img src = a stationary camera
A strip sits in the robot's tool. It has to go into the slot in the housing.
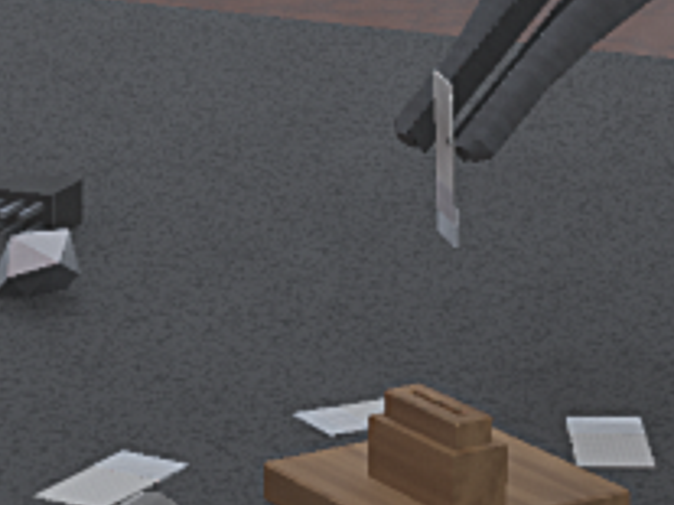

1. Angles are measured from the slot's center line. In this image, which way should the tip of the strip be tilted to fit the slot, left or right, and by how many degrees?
Left, 3 degrees
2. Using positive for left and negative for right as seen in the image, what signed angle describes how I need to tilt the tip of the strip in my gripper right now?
3°
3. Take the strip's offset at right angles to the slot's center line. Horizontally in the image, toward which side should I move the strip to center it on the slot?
The left.
